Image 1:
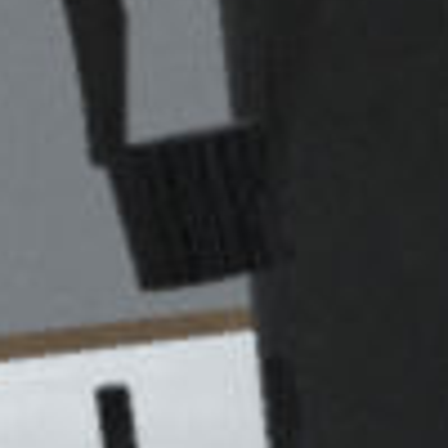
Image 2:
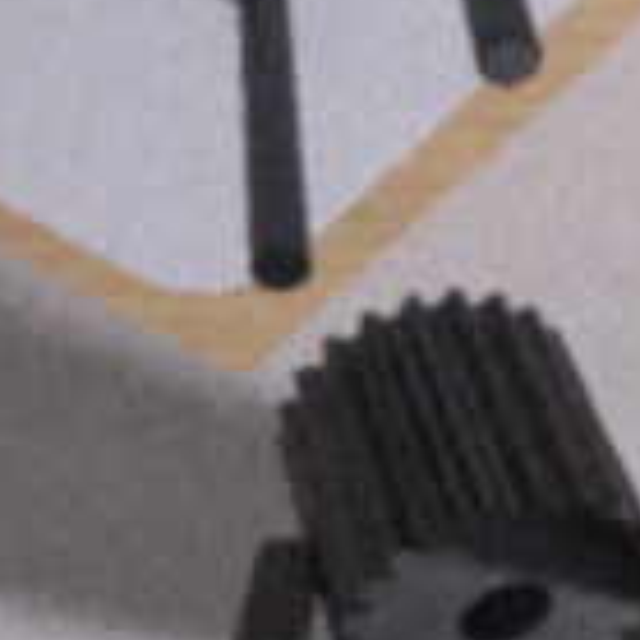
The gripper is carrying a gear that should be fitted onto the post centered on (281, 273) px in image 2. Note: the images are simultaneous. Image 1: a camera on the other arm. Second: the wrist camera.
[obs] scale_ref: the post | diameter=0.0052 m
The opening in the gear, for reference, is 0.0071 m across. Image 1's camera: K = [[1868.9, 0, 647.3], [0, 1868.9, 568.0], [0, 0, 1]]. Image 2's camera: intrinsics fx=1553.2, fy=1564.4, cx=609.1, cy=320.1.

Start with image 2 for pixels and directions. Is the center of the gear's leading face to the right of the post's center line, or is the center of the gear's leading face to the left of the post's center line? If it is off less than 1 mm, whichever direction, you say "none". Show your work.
Leading end at [426, 405], post at [281, 273]
Gap along the axis ≈ 12.4 mm
Pushed straight on, it lands at [411, 300]
Its miss has a component of 126.1 px to the right
Scale that way ≈ 12.05 px/mm
Offset = 126.1 / 12.05 = 10.5 mm
=> Right

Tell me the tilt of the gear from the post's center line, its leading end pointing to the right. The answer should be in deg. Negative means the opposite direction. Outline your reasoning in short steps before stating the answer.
Leading end at [426, 405]
20 mm back along its center line: [500, 599]
If it were straight, that would be at [457, 609]
The difference has a component of 43.2 px to the right
At about 14.11 px/mm, that's 43.2 / 14.11 = 3.1 mm
Its tail end leans asin(3.1 / 20) = 9° that way, so its leading end points to the left
=> -9

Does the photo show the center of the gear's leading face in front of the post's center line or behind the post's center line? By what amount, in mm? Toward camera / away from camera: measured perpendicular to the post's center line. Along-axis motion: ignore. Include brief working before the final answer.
Image 2: leading end at [426, 405], post at [281, 273]
Image 1: leading end at [217, 272], post at [279, 357]
Let g be the gap along the axis, d the offset away from image 2's camera, and s the offset to the right in image 2
s ≈ 10.5 mm
In image 2 it looks 11.1 mm out along the axis: 0.66 g + 0.75 d - 0.05 s = 11.1
In image 1 it looks 13.8 mm out along the axis: 0.98 g + 0.2 d + 0.08 s = 13.8
Solving: g = 12.3 mm, d = 4.7 mm
=> 4.7 mm behind

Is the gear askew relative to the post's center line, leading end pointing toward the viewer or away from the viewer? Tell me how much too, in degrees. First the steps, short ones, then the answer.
If it were straight, the gear would be seen about 47° from end-on
It's seen about 47° from end-on
Its tail end leans 47 - 47 = 0°
=> 0 deg
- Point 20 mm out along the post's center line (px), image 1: [265, 227]
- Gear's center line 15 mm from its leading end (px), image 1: [191, 177]
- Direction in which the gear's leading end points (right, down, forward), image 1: [0.19, 0.93, 0.31]
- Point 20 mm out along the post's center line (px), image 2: [292, 454]
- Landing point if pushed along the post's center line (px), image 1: [226, 350]

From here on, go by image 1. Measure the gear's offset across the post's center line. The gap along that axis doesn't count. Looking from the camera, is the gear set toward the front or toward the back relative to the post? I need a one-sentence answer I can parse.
It is set toward the back.
